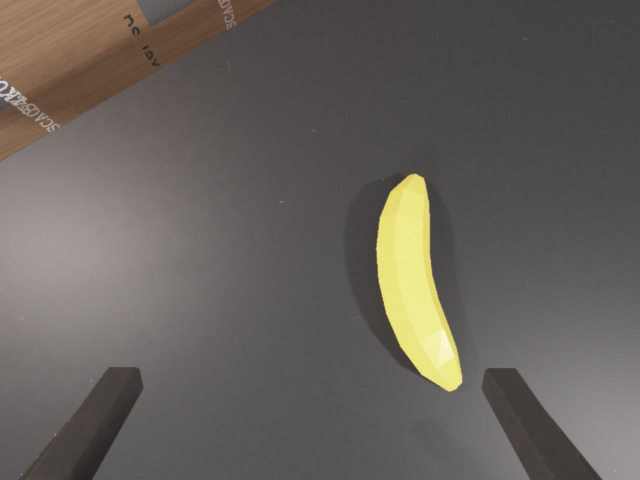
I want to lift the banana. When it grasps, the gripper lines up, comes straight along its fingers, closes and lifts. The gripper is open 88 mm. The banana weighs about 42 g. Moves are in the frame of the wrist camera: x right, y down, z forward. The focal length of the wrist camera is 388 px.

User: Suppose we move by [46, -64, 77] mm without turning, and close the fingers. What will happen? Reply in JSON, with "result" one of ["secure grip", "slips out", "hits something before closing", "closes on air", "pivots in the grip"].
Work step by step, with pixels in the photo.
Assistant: Open fingertips: [319, 177] and [511, 179]
Their height above the table: 46 mm
Way in: clear.
Between the pads: nothing. They close 36 mm to the side of it.
Answer: {"result": "closes on air"}
